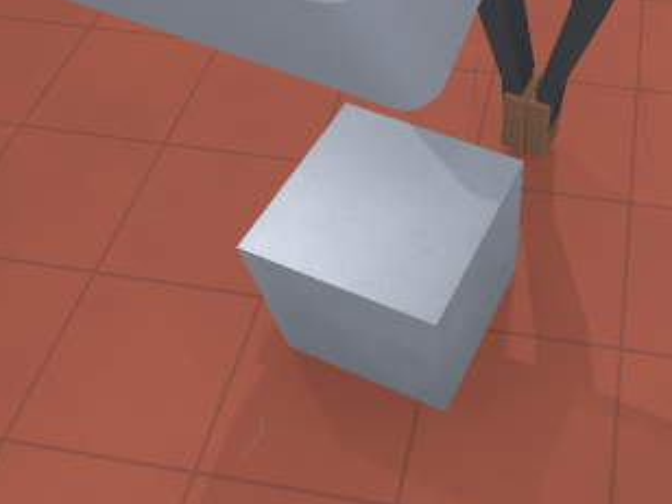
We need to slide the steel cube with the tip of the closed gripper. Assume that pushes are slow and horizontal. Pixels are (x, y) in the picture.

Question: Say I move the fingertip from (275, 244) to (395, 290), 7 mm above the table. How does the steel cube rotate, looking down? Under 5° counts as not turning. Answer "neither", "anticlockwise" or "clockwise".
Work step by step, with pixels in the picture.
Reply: In the picture, it goes mostly right.
The center of mass is at (397, 260). Projected to the push's height, it's at (403, 295).
The push's line passes through the center of mass.
Pushing right, through the center of mass, slides it with almost no turn.
Answer: neither
